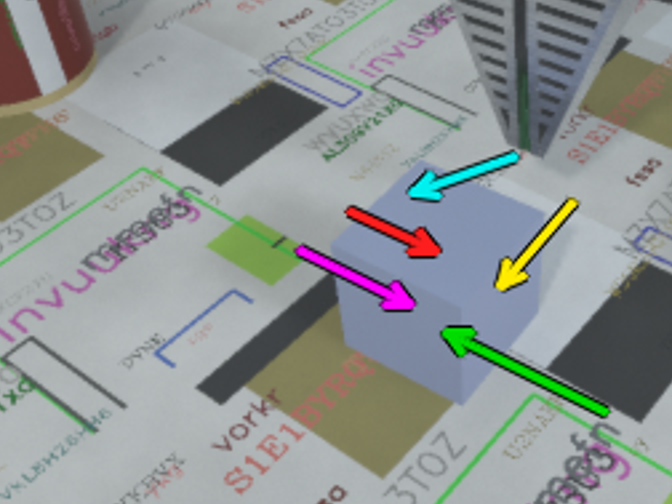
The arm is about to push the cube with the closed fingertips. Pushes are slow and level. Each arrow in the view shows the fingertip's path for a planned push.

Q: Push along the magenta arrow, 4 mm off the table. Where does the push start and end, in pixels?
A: From (300, 250) to (409, 304)

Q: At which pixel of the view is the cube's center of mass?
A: (441, 281)

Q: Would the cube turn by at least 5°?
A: No.
